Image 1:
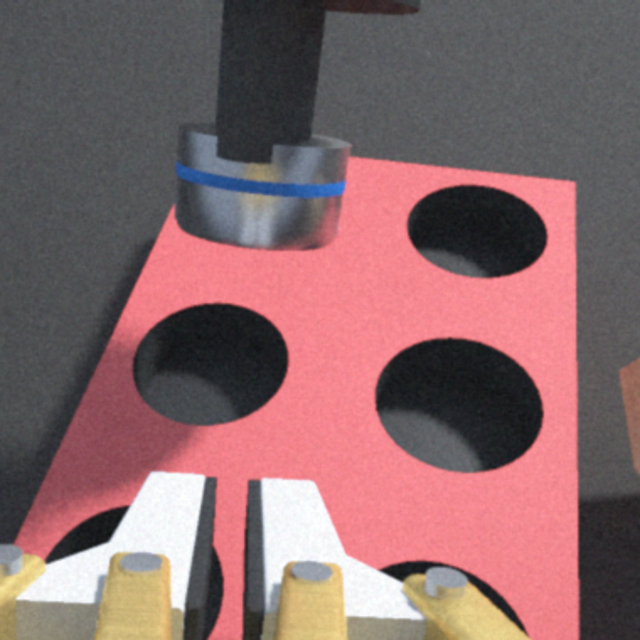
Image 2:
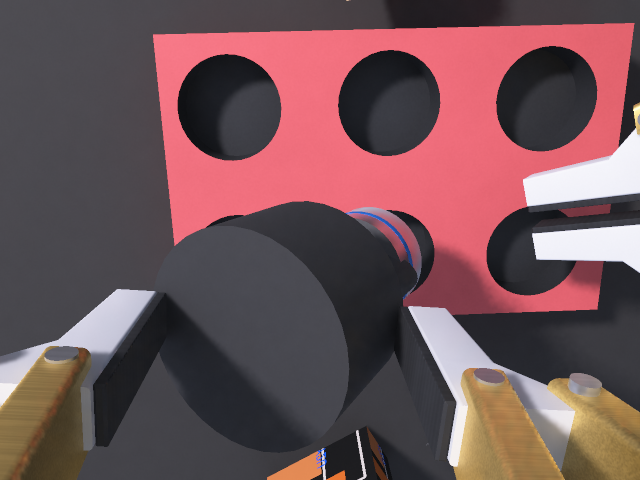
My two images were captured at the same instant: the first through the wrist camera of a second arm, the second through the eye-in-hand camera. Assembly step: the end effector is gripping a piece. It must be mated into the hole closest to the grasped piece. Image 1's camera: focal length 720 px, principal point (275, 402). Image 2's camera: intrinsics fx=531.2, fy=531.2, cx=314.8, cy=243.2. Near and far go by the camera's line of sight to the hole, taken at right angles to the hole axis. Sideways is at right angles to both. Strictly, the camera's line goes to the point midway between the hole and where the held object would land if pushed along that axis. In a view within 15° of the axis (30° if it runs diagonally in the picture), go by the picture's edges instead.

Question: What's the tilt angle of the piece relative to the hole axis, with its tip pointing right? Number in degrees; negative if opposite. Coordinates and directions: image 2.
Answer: 27
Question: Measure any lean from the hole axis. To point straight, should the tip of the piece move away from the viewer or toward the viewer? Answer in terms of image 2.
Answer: toward
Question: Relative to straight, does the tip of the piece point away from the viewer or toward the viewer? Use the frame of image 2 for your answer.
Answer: away
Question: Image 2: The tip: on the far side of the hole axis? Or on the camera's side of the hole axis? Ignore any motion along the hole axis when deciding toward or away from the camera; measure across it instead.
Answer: Camera's side
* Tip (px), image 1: (256, 231)
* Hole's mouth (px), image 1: (210, 360)
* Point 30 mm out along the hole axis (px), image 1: (193, 259)
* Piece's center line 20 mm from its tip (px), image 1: (266, 119)
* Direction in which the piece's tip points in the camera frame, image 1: [-0.11, 0.90, 0.42]
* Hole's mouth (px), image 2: (387, 256)
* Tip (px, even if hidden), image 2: (373, 256)
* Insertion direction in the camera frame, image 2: [-0.03, -0.27, 0.96]
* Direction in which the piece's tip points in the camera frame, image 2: [0.48, -0.23, 0.85]
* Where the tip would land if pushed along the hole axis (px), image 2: (361, 231)
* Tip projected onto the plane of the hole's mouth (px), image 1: (263, 335)
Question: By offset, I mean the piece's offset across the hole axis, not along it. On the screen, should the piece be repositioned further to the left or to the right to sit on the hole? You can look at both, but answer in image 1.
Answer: It should be repositioned further to the left.
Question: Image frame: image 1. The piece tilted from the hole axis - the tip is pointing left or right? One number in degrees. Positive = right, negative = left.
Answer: -11
